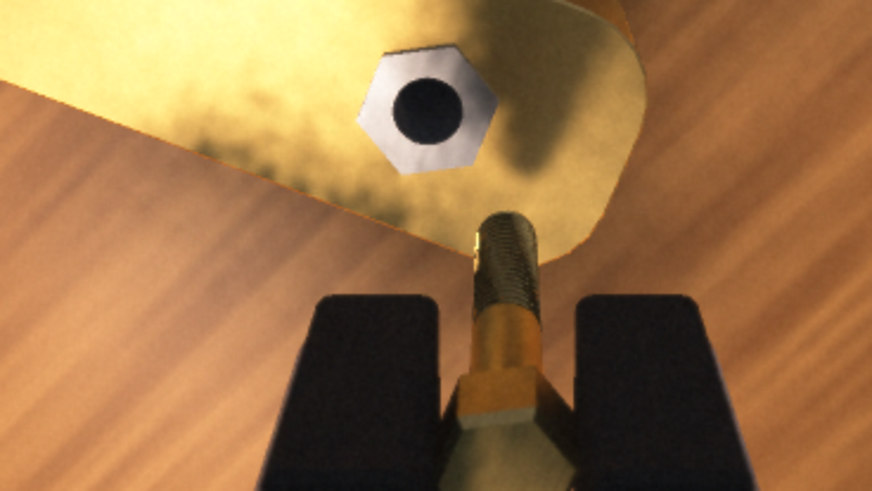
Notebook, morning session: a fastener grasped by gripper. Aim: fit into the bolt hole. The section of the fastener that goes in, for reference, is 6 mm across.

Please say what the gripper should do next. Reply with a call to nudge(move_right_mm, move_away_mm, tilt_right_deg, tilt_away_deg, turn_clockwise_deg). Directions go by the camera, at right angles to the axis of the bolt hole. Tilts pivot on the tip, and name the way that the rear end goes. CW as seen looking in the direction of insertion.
nudge(-9.1, -8.7, 0, 0, 0)
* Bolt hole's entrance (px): [427, 111]
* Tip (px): [506, 237]
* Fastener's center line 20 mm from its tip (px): [506, 353]
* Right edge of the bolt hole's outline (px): [463, 114]
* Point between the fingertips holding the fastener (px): [507, 394]
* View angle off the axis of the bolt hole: 21 deg
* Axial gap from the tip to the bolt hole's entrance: 9.2 mm
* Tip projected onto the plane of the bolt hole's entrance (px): [506, 196]
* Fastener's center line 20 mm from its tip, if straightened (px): [506, 353]
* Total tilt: 0 deg
